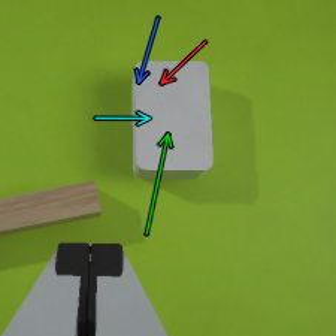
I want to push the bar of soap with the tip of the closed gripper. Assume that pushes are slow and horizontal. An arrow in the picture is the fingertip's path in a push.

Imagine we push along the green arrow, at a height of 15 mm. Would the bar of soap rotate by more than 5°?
No
